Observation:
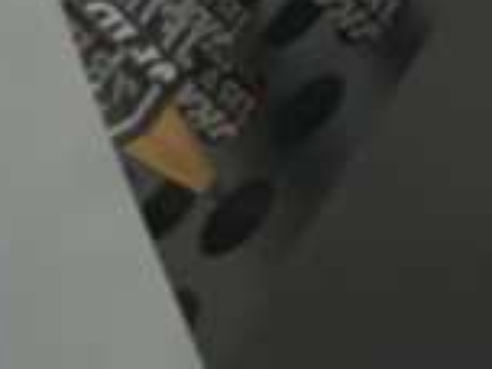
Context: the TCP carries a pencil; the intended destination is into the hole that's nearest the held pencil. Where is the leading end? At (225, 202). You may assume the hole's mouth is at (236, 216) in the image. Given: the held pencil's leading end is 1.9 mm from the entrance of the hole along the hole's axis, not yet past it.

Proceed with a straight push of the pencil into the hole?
Yes. It's lined up and straight, so guide it straight in.
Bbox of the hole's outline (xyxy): [199, 177, 275, 257]
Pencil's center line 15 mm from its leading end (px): (131, 108)
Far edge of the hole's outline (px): (220, 200)
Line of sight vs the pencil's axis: 64°
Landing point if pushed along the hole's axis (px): (237, 214)
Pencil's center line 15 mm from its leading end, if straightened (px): (131, 108)
